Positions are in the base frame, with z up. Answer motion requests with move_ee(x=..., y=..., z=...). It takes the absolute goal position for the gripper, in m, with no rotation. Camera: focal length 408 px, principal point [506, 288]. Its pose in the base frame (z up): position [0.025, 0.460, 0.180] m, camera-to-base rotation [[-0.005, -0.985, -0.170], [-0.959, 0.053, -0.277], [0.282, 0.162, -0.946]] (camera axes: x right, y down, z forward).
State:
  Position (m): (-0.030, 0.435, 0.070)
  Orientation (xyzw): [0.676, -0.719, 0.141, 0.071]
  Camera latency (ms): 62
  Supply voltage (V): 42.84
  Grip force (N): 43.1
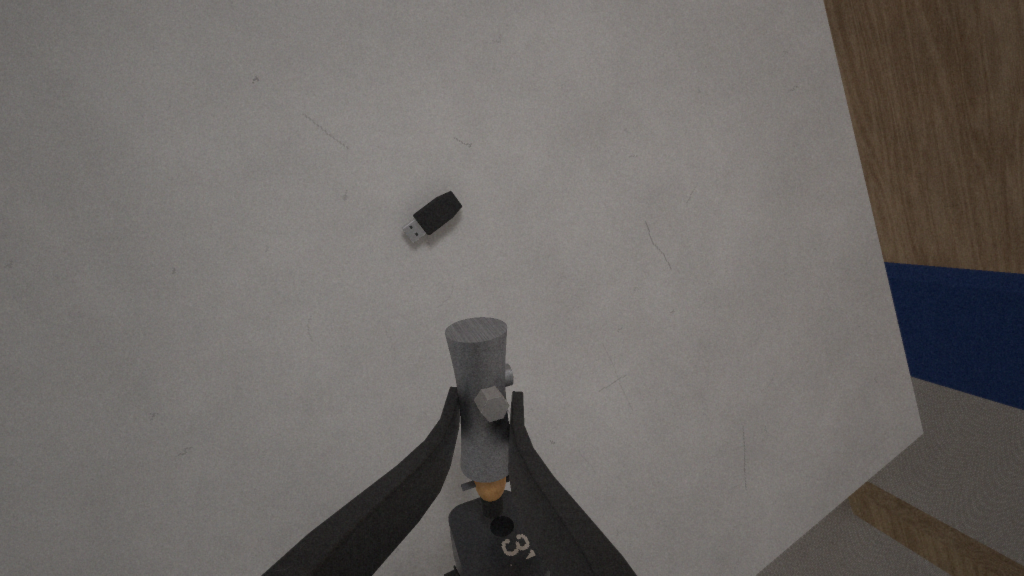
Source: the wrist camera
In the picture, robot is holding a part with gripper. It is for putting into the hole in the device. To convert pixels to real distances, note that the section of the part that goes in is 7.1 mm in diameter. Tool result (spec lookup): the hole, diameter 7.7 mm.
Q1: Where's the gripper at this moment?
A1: (-0.030, 0.435, 0.070)

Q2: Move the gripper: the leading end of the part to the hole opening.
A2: move_ee(x=-0.038, y=0.432, z=0.069)
